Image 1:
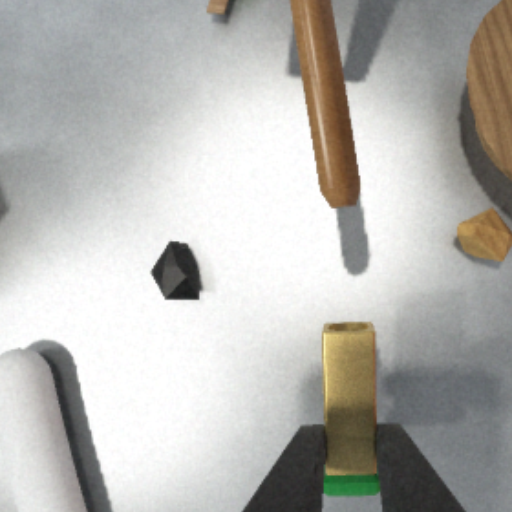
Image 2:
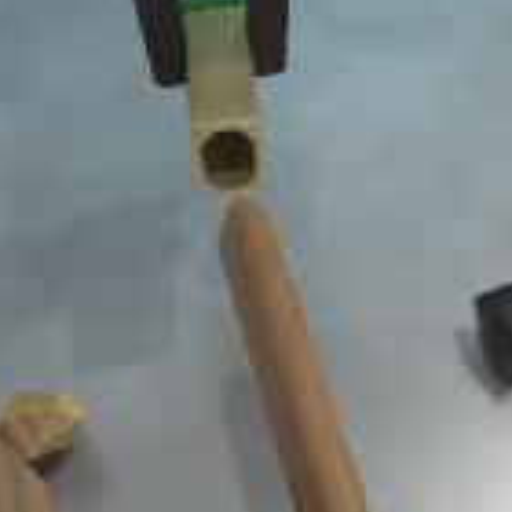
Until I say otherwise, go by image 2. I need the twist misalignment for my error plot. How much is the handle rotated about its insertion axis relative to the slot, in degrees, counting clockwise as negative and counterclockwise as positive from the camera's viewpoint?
-25°

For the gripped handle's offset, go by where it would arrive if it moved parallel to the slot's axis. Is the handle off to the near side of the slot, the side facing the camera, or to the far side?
near

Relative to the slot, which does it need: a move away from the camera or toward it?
away

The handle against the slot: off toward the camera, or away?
toward the camera

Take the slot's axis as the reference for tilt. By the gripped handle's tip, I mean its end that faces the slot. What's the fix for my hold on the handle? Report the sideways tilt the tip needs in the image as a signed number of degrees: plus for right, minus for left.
8°

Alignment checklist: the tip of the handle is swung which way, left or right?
left
